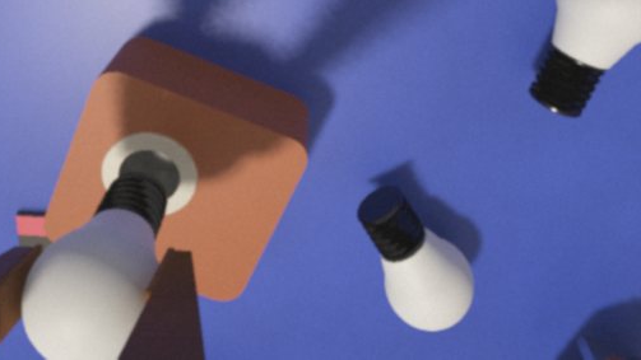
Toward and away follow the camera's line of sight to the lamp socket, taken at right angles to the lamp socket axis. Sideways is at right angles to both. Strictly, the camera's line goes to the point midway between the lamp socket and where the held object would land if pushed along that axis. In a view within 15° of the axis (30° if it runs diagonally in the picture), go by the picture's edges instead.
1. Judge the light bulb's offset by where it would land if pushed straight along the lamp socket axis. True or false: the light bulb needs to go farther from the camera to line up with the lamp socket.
True
